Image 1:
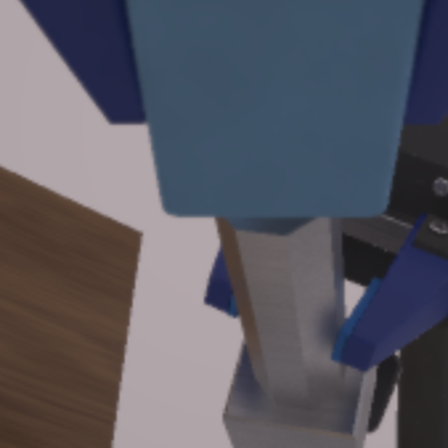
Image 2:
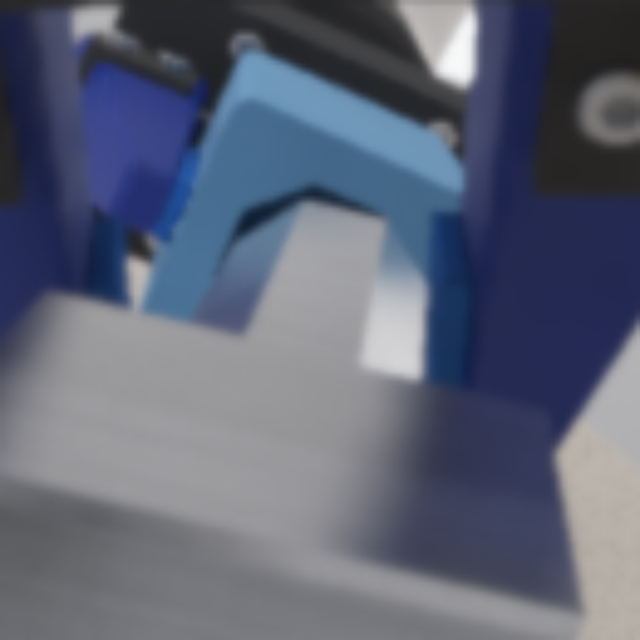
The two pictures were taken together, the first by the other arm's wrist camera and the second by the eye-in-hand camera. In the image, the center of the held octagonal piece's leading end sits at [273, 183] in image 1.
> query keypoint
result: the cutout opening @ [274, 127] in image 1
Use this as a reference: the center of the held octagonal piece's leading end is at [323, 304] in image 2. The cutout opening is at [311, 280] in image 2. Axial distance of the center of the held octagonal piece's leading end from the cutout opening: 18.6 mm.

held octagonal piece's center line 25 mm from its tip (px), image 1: [284, 257]
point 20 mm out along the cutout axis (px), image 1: [274, 196]
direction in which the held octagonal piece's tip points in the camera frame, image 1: [-0.09, -0.66, -0.75]
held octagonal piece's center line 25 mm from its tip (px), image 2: [305, 366]
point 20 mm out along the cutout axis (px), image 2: [315, 321]
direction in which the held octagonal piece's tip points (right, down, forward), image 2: [0.10, -0.37, 0.93]
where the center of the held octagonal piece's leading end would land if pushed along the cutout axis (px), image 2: [318, 267]
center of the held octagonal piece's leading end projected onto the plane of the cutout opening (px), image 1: [273, 118]
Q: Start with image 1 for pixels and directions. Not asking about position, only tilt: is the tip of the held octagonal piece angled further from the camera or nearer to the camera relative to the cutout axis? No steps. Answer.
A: further
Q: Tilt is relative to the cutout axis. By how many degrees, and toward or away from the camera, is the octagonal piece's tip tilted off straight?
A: 2.5 degrees, away from the camera.
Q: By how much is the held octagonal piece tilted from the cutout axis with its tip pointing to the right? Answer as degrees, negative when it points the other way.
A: -5.3
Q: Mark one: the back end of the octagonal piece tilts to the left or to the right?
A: right
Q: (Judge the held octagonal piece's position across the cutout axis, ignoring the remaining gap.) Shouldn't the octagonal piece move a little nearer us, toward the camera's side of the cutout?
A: Yes
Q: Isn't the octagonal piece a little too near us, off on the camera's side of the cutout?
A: No
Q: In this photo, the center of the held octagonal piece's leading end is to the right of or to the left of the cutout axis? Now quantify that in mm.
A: 0.1 mm left
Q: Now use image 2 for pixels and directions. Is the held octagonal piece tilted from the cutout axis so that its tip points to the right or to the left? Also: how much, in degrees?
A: 5.8° right
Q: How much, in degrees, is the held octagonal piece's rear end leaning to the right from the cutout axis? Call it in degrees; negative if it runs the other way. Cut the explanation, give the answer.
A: -5.8
